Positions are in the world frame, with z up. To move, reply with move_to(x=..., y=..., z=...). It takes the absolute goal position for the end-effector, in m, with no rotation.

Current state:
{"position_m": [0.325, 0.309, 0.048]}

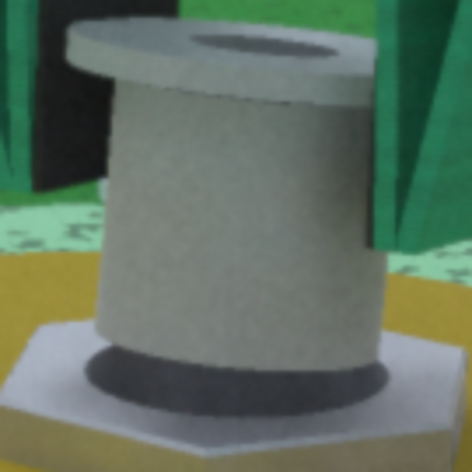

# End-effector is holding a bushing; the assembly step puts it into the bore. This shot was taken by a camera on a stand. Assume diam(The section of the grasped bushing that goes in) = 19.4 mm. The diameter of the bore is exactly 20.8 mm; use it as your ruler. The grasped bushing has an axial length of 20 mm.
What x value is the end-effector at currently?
0.325
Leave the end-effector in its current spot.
move_to(x=0.325, y=0.309, z=0.048)
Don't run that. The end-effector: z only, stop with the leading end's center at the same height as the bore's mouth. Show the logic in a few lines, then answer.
Now at [0.325, 0.309, 0.048]
Move by [0.000, 0.000, -0.002]
x: 0.325 + 0.000 = 0.325
y: 0.309 + 0.000 = 0.309
z: 0.048 - 0.002 = 0.046
So: move_to(x=0.325, y=0.309, z=0.046)
